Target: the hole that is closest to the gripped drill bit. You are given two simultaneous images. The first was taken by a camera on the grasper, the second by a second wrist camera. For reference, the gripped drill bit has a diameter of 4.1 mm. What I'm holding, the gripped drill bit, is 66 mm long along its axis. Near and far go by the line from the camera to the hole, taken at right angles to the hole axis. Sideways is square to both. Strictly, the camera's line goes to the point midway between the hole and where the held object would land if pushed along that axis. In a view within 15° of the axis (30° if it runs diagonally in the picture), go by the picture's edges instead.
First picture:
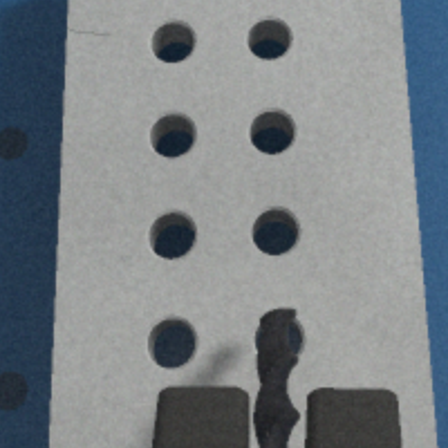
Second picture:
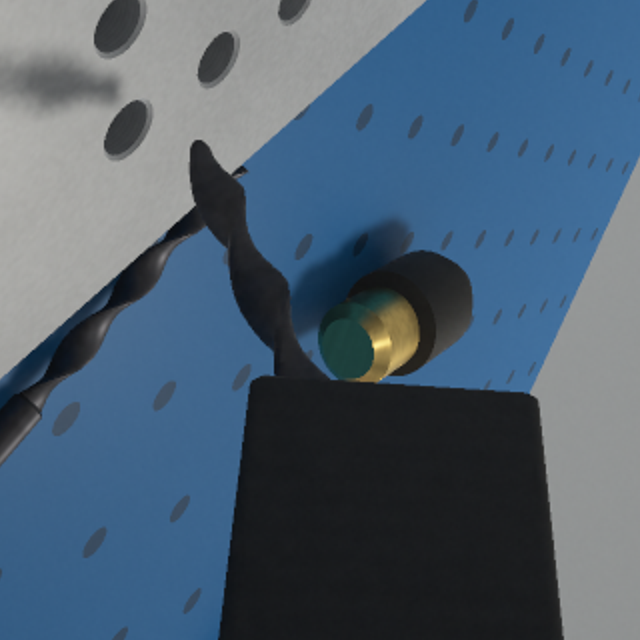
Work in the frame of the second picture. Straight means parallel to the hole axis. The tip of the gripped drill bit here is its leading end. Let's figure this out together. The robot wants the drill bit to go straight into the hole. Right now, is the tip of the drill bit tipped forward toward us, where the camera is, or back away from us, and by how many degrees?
Back away from us, 21 degrees.
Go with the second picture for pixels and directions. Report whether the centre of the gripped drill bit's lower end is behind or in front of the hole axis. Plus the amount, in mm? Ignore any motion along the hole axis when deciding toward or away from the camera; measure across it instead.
Behind, 0.9 mm
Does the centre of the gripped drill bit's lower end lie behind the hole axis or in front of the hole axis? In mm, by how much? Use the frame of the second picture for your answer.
Behind, 0.9 mm
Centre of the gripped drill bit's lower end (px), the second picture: (201, 156)
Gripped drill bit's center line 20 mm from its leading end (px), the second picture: (282, 338)
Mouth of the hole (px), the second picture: (128, 129)
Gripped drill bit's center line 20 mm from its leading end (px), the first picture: (277, 417)
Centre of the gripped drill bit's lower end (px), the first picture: (278, 316)
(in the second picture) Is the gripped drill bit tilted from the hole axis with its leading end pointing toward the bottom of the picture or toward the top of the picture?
Up
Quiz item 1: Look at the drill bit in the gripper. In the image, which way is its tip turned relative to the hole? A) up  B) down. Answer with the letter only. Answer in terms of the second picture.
A
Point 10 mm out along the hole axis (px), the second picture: (217, 183)
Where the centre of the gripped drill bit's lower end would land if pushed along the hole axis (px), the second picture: (141, 120)
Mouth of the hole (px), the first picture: (278, 339)
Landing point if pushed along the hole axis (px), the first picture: (278, 324)
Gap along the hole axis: 6.9 mm
